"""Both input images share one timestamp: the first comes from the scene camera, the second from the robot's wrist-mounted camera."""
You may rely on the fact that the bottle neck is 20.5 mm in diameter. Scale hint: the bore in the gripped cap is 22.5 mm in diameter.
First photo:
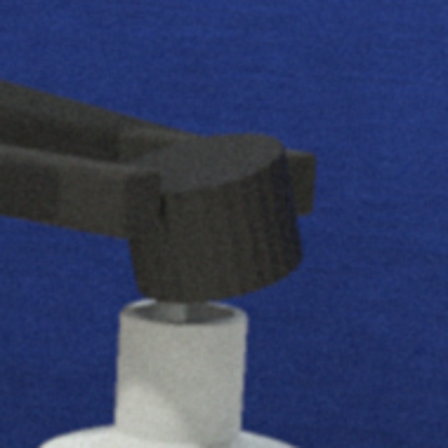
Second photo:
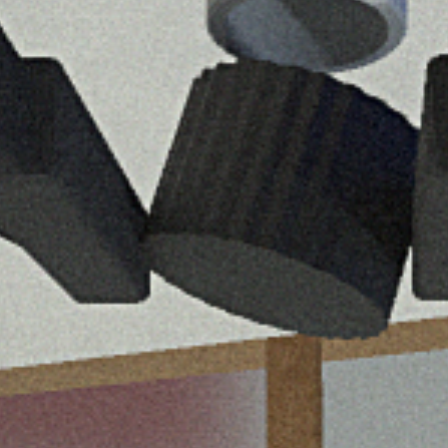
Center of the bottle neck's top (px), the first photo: [183, 311]
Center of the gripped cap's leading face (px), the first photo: [220, 271]
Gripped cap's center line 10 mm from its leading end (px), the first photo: [208, 213]
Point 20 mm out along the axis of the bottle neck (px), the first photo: [190, 189]
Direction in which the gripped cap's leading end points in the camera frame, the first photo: [0.23, 0.88, 0.42]
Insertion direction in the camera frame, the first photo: [-0.02, 0.96, 0.29]
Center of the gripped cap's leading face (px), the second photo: [312, 131]
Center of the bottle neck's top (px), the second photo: [307, 31]
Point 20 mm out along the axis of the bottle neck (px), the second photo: [307, 221]
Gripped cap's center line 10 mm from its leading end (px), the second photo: [286, 216]
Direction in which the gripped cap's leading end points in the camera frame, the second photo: [0.27, -0.94, 0.19]
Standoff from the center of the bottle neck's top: 0.8 cm
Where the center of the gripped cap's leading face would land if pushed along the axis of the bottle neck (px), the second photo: [312, 63]
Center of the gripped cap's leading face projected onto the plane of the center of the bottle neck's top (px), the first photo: [217, 318]

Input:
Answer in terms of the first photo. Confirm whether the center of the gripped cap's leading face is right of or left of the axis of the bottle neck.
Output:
Right

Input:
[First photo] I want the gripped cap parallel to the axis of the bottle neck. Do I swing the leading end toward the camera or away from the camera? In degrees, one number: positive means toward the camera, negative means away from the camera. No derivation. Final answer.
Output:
10

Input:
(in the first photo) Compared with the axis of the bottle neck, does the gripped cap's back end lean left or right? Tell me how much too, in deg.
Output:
13° left

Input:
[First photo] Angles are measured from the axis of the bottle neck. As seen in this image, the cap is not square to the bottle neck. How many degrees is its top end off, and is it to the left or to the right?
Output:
13 degrees, to the left

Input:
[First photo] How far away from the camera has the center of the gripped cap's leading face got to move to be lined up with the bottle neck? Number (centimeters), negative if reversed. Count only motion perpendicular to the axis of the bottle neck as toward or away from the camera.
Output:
0.5

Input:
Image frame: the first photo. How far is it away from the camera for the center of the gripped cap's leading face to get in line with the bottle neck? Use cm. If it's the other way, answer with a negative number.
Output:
0.5

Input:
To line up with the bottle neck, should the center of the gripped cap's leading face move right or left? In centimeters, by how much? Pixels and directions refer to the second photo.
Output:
0.1 cm left

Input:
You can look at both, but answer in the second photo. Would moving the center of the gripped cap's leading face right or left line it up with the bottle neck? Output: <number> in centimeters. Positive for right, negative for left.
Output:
-0.1
